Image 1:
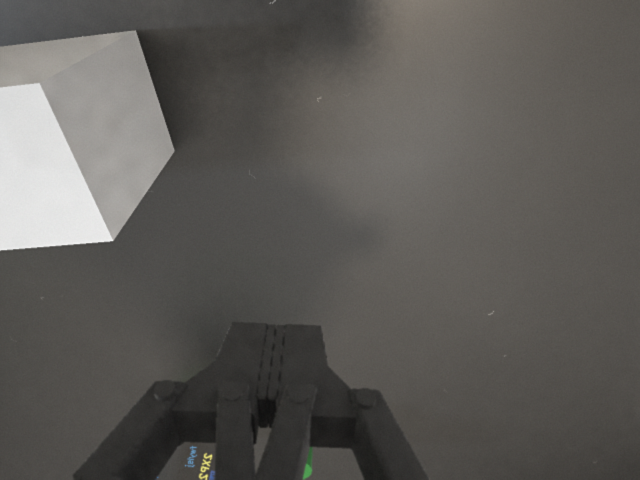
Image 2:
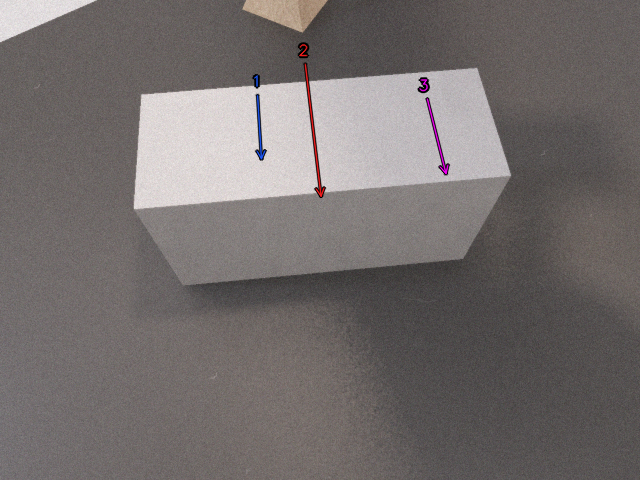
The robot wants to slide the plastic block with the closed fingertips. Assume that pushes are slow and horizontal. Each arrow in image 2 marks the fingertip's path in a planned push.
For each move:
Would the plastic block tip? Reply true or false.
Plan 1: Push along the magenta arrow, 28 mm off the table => false
